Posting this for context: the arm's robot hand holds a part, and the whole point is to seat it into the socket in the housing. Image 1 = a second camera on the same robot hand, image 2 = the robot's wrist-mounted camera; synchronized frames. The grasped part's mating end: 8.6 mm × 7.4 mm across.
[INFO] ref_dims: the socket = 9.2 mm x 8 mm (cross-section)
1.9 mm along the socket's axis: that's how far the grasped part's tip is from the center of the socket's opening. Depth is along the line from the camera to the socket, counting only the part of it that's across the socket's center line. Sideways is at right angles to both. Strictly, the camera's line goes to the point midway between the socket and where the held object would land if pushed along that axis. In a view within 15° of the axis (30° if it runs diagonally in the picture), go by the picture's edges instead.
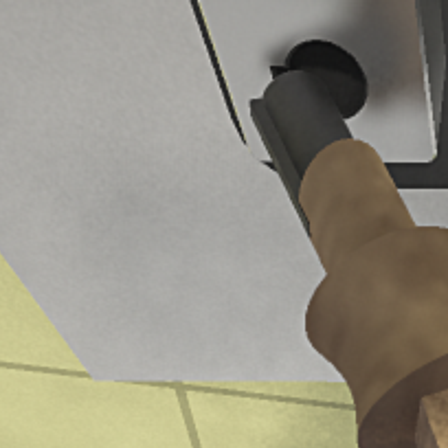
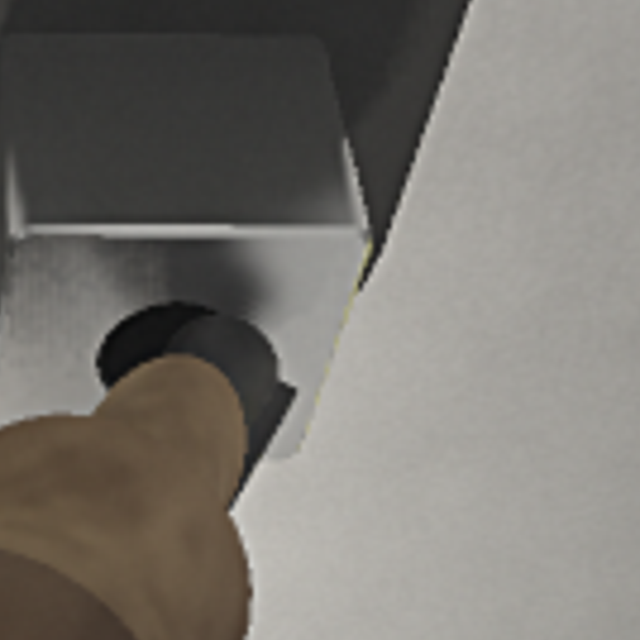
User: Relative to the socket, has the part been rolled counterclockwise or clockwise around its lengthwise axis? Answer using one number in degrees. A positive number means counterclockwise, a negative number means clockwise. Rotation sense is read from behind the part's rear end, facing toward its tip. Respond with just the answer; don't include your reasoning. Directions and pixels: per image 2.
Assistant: -10
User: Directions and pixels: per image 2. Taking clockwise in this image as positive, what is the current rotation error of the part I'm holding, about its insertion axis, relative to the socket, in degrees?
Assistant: +10°
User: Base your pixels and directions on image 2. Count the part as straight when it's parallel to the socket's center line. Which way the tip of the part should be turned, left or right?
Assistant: It should be turned to the left.
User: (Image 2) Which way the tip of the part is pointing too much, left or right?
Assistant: It points too much to the right.
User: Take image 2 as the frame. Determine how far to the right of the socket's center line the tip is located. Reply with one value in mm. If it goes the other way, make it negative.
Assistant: +3.4
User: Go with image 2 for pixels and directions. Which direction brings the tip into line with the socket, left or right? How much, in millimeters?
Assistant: Left, 3.4 mm
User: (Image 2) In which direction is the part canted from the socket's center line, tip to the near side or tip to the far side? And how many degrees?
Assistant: Far side, 22°
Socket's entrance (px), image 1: (326, 82)
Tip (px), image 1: (294, 99)
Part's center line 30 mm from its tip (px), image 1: (408, 326)
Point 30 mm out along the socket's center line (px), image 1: (279, 279)
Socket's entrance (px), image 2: (165, 356)
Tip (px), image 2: (223, 368)
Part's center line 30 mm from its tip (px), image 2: (54, 622)
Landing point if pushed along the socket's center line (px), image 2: (219, 346)
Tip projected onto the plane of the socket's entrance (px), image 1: (297, 89)
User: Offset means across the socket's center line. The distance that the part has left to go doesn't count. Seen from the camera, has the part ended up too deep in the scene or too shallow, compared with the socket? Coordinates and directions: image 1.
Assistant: Too deep
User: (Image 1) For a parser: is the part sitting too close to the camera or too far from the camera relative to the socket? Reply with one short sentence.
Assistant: It is too far from the camera.
